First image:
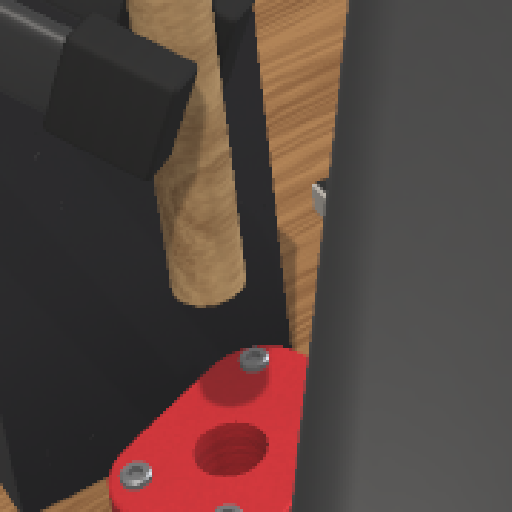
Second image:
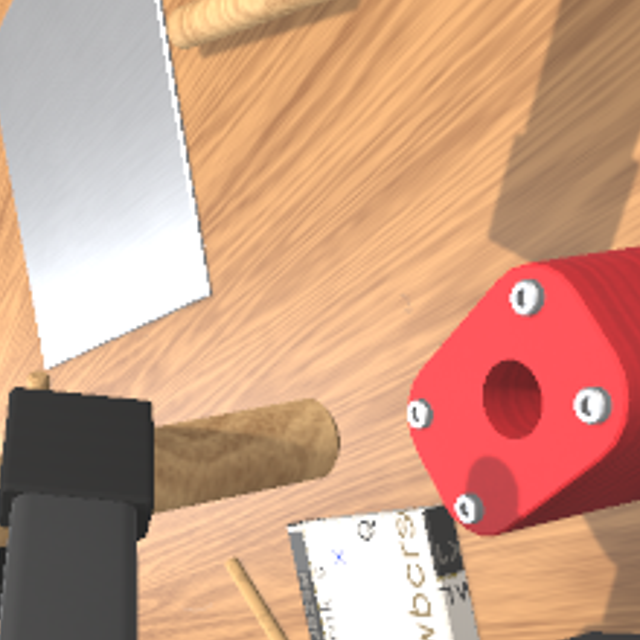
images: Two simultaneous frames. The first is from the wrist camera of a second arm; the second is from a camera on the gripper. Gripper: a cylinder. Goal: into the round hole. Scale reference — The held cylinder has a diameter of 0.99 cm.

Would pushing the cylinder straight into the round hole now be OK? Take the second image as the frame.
Yes. It's lined up and straight, so push it straight in.
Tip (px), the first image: (209, 288)
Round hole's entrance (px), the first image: (230, 448)
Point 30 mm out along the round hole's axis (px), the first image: (207, 280)
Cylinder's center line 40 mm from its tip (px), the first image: (172, 27)
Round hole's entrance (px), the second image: (511, 399)
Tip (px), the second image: (321, 436)
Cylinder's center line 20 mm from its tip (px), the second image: (174, 466)
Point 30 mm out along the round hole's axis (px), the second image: (313, 439)
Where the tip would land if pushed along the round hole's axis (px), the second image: (510, 398)
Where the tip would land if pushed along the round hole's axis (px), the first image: (231, 449)
